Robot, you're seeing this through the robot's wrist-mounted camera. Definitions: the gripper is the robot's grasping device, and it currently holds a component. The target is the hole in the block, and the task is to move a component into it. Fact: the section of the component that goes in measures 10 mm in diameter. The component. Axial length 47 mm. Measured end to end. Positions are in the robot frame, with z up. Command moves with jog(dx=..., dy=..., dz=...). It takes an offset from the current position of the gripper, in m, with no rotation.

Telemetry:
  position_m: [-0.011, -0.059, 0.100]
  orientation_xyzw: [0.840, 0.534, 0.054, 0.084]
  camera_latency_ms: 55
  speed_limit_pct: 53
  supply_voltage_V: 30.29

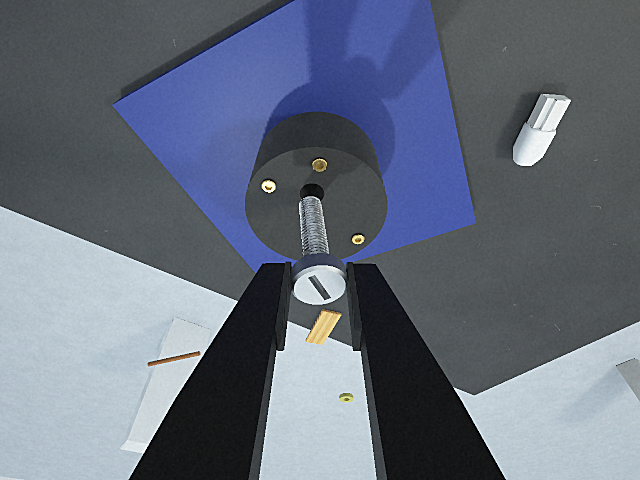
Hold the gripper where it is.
jog(dx=0.000, dy=0.000, dz=0.000)
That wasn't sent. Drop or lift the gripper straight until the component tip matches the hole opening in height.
jog(dx=0.000, dy=0.000, dz=-0.009)
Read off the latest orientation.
[0.840, 0.534, 0.054, 0.084]
